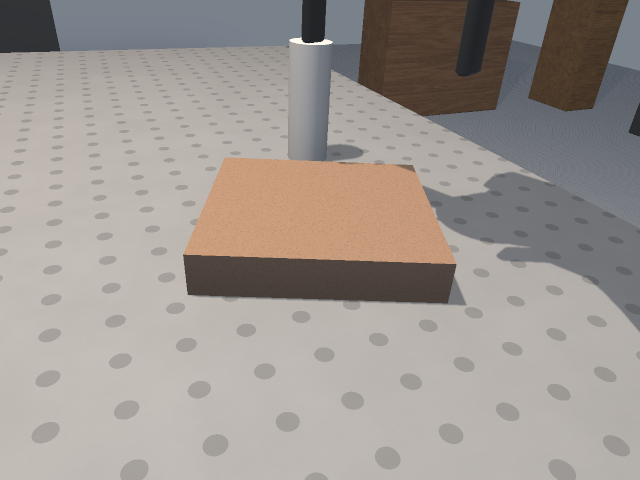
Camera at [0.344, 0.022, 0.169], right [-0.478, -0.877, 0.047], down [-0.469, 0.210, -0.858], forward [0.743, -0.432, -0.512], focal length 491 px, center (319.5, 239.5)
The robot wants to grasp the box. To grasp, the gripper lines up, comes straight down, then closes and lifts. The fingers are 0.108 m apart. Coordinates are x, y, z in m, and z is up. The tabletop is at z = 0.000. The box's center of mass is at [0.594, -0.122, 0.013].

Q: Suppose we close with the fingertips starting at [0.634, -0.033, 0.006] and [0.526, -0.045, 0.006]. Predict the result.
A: It slips out as the fingers close.

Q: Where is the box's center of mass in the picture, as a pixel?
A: [319, 219]
